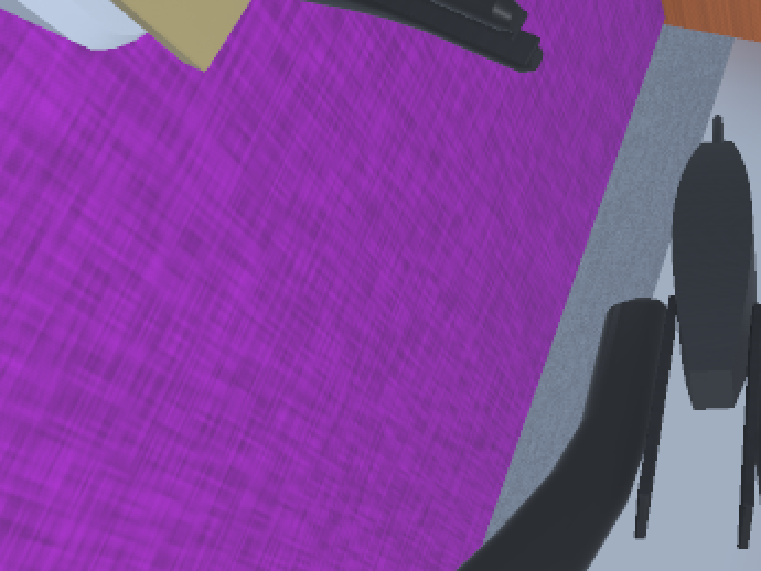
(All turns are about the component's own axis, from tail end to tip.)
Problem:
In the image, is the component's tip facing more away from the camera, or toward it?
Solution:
away

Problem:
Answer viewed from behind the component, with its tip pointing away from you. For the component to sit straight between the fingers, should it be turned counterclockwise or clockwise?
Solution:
clockwise
